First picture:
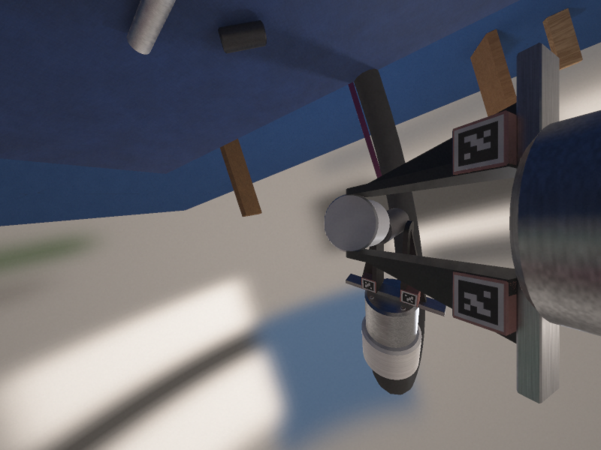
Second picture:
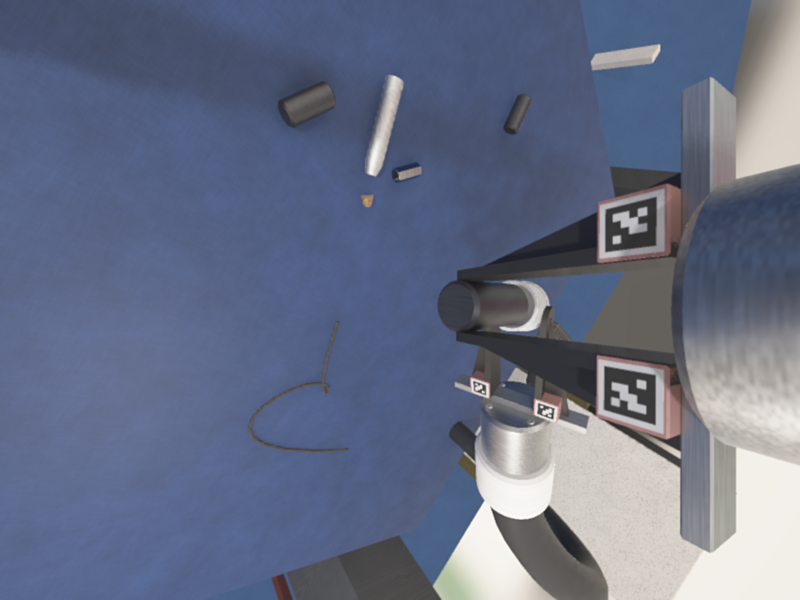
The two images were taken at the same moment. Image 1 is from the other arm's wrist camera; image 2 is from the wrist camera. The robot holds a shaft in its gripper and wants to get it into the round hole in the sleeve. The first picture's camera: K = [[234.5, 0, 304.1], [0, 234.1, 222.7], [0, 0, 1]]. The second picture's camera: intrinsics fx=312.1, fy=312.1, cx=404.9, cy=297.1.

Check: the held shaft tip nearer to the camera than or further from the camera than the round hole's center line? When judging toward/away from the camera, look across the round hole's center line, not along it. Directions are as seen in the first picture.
further
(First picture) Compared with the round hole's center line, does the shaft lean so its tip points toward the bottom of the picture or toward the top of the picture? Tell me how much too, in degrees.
down, 10 deg
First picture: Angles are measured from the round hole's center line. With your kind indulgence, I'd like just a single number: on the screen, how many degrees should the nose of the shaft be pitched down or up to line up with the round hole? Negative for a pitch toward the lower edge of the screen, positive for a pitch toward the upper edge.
+10°
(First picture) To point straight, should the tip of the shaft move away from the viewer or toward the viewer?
toward
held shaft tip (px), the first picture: (375, 230)
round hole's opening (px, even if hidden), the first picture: (365, 223)
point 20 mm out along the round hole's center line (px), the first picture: (375, 223)
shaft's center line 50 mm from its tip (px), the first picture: (395, 220)
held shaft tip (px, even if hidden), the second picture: (509, 304)
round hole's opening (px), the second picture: (511, 305)
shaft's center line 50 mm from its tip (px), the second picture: (458, 306)
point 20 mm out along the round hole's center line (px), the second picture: (501, 305)
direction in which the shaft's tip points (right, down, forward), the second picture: [0.72, 0.00, 0.70]
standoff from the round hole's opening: 26 mm
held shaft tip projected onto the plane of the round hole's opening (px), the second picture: (521, 305)
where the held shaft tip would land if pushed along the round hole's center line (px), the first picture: (363, 231)
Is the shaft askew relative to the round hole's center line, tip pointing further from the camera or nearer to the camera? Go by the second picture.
nearer
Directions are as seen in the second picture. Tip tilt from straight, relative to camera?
11° toward the camera.
